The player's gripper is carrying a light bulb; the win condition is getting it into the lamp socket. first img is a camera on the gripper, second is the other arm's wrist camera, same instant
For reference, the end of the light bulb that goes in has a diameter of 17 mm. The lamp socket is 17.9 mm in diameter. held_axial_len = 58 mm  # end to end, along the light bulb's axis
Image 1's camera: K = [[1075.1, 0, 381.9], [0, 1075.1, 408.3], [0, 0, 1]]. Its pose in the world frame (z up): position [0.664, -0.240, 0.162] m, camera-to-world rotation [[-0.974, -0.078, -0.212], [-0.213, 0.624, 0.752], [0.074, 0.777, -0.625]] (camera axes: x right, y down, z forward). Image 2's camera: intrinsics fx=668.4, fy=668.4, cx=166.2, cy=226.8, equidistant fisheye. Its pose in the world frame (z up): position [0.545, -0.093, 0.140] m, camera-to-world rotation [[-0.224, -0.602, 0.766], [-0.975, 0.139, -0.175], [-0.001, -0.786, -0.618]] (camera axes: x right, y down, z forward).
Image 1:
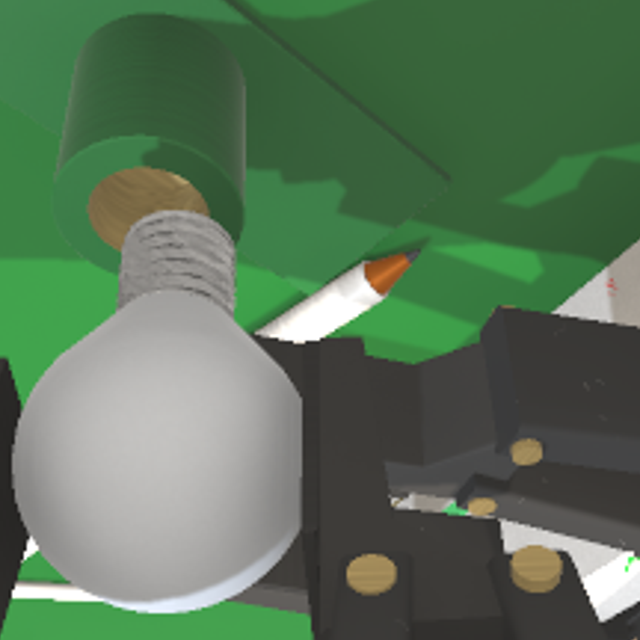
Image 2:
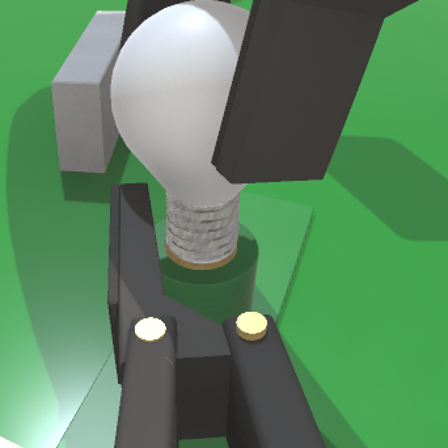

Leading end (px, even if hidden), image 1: (179, 249)
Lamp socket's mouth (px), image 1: (149, 215)
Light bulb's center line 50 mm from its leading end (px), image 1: (163, 538)
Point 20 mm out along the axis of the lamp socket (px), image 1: (140, 310)
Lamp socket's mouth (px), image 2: (200, 245)
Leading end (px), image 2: (202, 241)
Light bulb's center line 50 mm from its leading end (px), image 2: (204, 42)
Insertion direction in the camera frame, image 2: [0.00, 0.79, 0.62]
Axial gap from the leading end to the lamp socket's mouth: 5 mm
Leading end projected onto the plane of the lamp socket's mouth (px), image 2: (201, 259)
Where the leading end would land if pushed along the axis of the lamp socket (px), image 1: (181, 224)
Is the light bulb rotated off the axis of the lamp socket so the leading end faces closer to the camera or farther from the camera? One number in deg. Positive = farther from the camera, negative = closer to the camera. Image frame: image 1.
-1.2
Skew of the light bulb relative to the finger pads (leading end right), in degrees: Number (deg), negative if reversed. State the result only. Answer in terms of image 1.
-1.2
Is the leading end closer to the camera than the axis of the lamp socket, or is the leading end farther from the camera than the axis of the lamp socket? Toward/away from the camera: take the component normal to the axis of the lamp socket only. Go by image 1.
Farther
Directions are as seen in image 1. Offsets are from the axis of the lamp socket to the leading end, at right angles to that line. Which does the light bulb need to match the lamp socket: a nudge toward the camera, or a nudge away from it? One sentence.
It needs a nudge toward the camera.
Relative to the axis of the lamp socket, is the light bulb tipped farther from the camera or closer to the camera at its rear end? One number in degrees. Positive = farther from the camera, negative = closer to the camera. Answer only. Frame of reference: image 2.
-0.7
